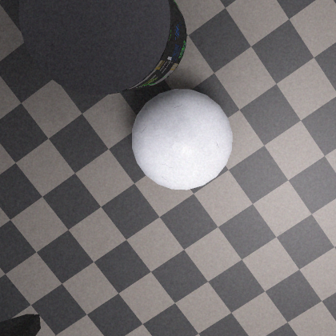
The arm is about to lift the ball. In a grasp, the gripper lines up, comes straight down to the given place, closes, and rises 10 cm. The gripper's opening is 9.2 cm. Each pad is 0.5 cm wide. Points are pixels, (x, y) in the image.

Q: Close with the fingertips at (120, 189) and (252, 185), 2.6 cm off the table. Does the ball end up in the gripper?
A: No
